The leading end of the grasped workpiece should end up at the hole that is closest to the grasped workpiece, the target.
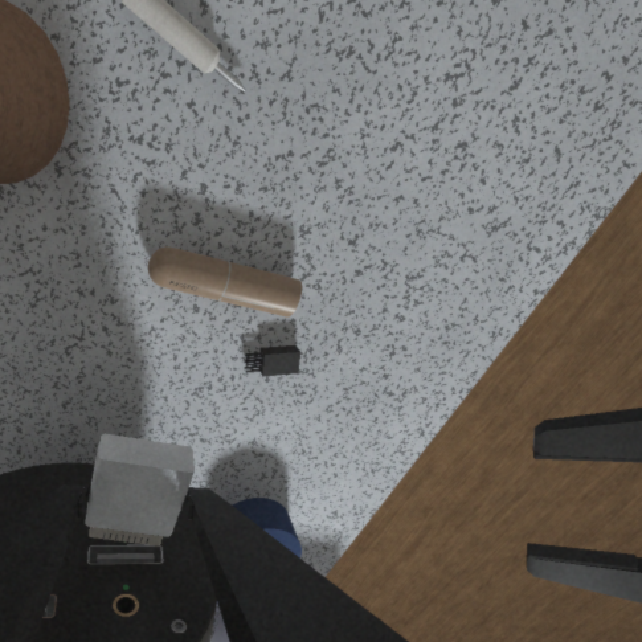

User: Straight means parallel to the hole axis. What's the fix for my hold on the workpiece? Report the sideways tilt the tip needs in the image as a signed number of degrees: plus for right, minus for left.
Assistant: 9°
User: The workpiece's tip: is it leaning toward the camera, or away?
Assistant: away
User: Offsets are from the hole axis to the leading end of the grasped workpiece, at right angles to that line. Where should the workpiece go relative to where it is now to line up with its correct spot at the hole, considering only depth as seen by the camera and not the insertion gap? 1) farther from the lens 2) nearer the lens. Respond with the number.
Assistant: 2
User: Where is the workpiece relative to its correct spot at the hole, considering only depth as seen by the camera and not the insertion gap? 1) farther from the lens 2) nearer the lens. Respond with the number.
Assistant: 1
